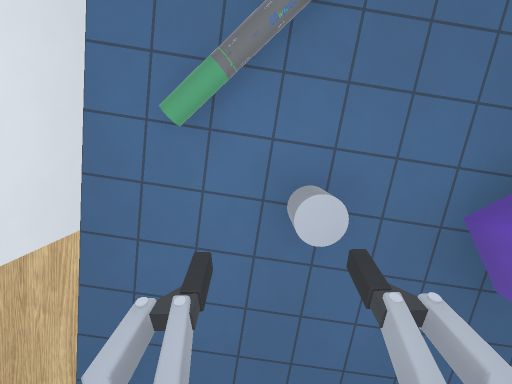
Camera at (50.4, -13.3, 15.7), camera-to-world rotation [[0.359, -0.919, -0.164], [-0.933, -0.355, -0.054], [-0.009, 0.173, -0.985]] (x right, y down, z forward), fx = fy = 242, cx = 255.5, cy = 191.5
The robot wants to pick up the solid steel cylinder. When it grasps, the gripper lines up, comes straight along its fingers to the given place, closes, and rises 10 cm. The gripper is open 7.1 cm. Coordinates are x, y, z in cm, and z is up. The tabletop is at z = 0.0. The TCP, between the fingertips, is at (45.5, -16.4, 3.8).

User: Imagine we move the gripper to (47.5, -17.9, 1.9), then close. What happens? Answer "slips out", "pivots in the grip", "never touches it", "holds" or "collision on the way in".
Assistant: holds

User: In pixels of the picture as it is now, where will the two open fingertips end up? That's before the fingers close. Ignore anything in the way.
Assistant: (253, 225) and (373, 223)

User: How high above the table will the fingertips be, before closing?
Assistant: 1.9 cm
